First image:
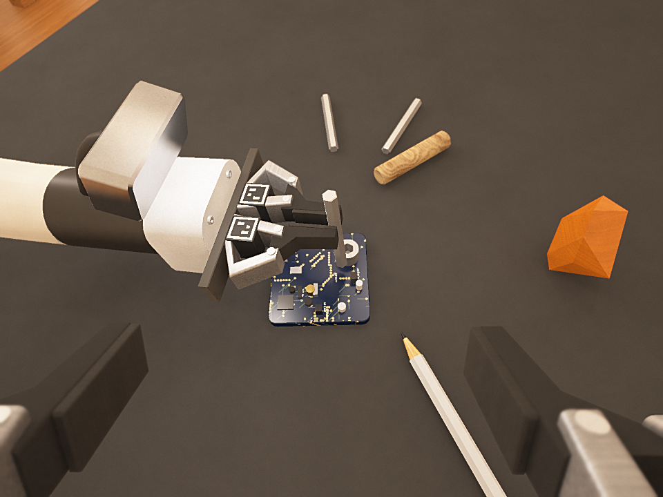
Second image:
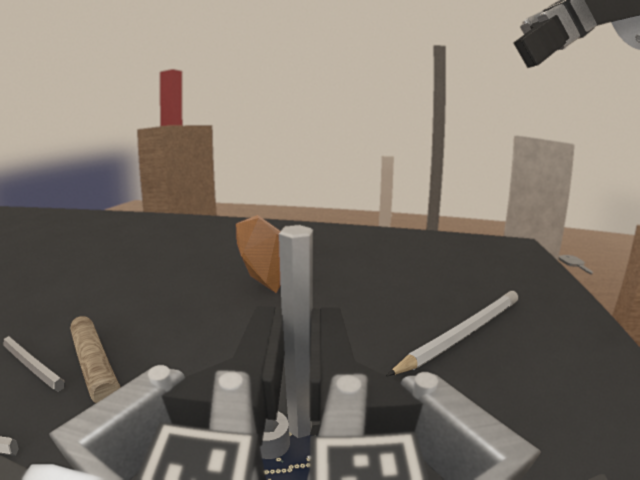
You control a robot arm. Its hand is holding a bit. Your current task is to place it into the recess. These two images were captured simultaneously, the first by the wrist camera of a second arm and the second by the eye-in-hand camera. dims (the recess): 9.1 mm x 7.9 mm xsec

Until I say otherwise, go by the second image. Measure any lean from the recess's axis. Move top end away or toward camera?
away
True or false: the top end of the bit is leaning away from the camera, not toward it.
False
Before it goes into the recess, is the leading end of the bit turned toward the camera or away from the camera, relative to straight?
away
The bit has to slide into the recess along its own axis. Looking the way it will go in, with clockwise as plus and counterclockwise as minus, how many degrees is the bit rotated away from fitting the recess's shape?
-11°
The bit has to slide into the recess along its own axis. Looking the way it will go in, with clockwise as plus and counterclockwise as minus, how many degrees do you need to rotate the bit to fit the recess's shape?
+11°
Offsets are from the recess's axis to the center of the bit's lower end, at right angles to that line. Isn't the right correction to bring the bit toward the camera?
No
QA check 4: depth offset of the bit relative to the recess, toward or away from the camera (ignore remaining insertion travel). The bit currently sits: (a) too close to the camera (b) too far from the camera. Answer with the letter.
a
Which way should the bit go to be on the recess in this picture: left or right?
left
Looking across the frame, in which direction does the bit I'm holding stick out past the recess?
To the right.
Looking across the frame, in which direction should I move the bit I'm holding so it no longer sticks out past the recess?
To the left.
